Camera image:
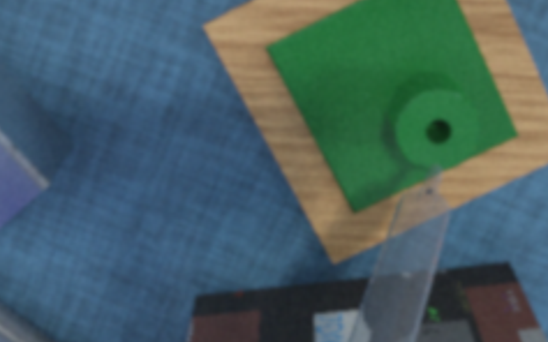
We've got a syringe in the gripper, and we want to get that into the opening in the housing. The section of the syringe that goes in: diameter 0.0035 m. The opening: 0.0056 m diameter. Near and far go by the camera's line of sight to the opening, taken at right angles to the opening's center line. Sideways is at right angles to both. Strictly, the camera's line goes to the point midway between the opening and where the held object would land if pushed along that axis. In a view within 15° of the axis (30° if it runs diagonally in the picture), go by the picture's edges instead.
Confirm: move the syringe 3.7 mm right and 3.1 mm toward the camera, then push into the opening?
No. Tilt the syringe's back end 19.8 deg right and 3.6 deg toward the camera, pivoting on its leading end. Then make that move, and push it straight in.
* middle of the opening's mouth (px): (438, 131)
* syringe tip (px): (436, 170)
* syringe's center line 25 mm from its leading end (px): (414, 240)
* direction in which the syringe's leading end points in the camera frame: [0.28, -0.54, 0.80]
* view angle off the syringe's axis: 31.6 deg
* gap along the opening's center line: 11.8 mm
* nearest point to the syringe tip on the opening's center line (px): (447, 149)
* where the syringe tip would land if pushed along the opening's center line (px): (428, 151)
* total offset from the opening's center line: 4.8 mm
